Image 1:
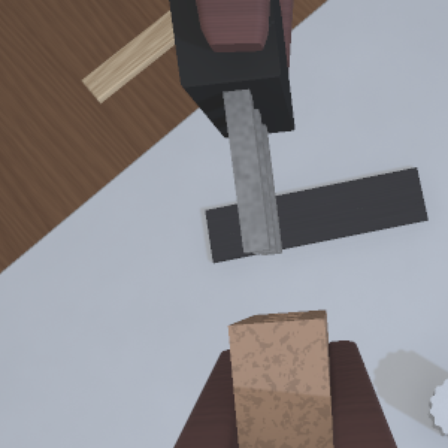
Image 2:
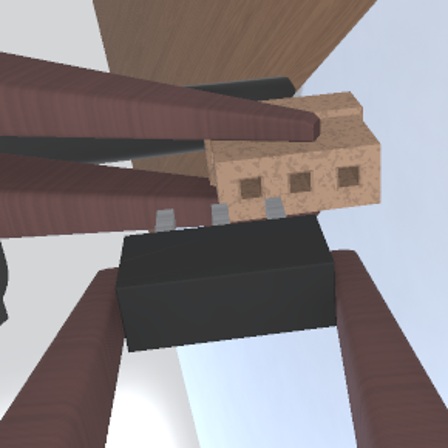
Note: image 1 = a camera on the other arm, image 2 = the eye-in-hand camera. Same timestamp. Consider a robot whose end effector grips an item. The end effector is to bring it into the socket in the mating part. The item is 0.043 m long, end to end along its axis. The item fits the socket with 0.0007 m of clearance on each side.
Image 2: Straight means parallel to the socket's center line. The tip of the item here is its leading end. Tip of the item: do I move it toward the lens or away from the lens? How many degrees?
Toward the lens, 3°
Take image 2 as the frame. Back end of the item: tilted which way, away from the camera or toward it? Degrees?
Toward the camera, 3°
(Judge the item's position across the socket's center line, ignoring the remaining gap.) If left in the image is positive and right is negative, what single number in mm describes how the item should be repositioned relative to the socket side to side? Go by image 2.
-20 mm
